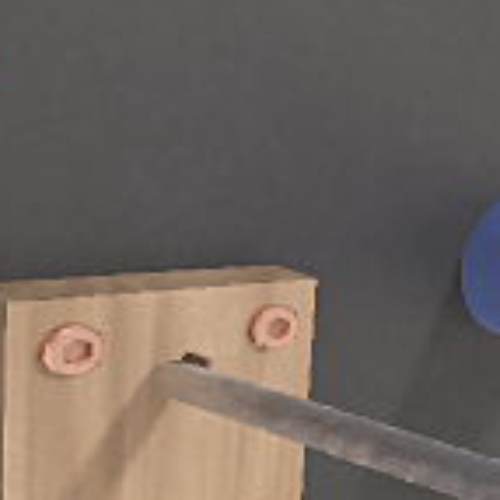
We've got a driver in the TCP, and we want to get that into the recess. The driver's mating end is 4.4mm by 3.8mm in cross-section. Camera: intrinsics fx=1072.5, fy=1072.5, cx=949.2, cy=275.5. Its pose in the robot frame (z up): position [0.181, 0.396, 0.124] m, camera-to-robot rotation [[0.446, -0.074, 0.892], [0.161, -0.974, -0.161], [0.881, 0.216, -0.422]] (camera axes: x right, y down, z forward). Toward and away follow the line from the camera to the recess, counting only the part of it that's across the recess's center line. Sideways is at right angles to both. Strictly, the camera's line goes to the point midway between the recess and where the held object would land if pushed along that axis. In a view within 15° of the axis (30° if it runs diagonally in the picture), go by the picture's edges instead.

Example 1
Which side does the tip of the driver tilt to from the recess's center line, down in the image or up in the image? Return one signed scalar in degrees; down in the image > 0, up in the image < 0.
3
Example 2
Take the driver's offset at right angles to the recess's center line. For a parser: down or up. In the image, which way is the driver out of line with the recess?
down
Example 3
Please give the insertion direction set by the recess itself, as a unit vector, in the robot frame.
[0.00, 0.00, -1.00]
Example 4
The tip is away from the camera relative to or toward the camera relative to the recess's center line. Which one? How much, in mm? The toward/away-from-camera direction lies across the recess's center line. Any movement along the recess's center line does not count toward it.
Toward, 2.2 mm
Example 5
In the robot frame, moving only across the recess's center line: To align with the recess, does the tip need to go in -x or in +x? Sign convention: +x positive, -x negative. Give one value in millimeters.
2.5
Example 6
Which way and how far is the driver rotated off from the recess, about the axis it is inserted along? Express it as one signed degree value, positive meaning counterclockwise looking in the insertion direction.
+19°
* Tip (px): [172, 378]
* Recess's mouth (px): [189, 374]
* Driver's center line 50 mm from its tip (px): [485, 481]
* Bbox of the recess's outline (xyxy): [168, 354, 209, 393]
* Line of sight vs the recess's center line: 33 deg
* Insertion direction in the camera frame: [-0.88, -0.22, 0.42]
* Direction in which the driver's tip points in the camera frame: [-0.90, -0.16, 0.41]
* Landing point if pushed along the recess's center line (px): [166, 375]
